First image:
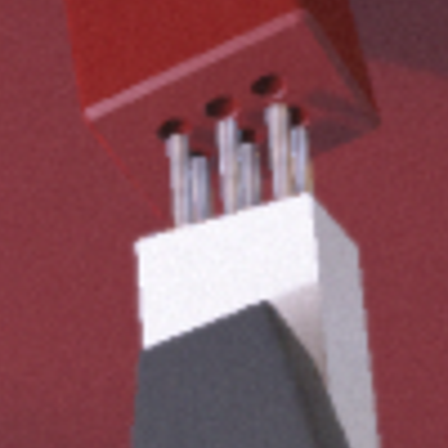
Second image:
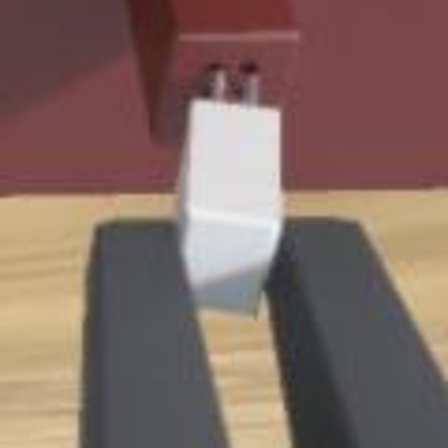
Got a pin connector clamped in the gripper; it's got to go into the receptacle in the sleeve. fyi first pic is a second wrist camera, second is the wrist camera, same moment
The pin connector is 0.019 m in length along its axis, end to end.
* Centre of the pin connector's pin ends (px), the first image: (237, 136)
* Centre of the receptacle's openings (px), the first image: (232, 125)
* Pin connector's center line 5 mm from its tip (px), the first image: (245, 226)
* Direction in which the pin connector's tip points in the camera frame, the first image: [0.02, -0.91, 0.41]
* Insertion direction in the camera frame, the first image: [0.00, -0.77, 0.64]
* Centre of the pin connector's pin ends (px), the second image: (228, 105)
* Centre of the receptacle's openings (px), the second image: (225, 95)
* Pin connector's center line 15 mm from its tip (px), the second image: (223, 230)
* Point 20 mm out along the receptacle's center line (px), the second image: (271, 303)
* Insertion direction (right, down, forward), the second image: [0.00, -0.77, 0.64]
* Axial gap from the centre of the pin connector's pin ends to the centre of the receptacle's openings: 1.0 mm
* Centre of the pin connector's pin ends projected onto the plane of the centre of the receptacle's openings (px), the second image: (226, 96)
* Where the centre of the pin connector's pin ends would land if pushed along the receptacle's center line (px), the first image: (234, 123)
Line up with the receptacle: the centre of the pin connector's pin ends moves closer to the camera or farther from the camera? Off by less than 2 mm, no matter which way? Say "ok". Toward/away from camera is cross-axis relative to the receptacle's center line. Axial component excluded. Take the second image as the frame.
ok
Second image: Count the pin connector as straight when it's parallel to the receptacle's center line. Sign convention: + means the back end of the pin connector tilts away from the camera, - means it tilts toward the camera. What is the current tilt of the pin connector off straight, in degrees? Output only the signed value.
-13
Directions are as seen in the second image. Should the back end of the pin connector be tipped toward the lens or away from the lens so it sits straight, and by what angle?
Away from the lens, 13°
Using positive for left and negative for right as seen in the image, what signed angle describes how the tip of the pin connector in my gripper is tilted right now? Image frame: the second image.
-8°
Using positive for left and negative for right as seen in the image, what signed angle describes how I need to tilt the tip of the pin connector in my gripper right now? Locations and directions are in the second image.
8°
